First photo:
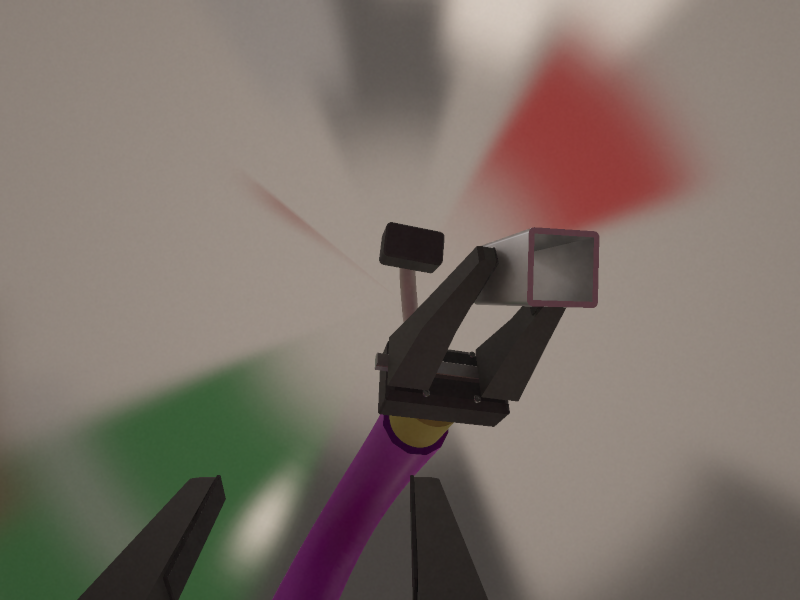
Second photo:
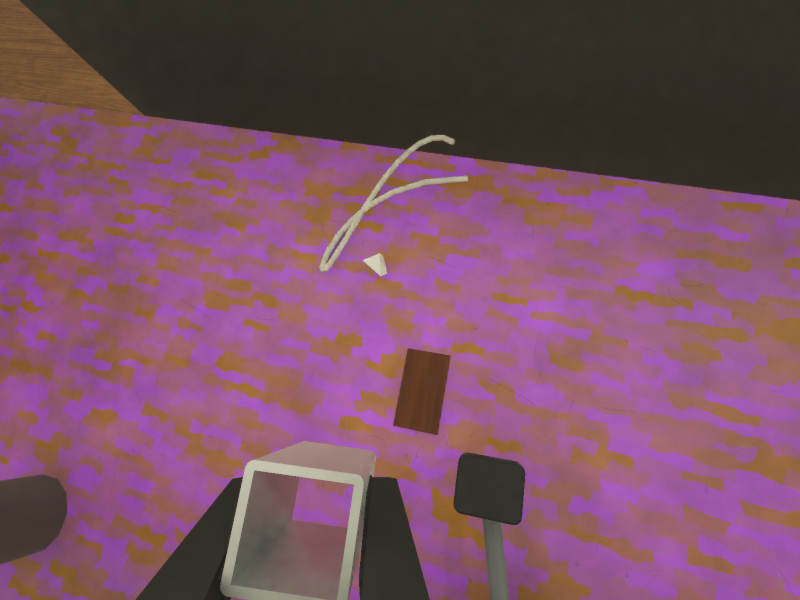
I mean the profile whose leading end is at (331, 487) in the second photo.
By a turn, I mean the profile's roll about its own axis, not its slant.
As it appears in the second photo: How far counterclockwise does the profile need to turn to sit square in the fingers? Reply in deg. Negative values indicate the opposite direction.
+7.5
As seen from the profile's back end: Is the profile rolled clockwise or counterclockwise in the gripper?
clockwise
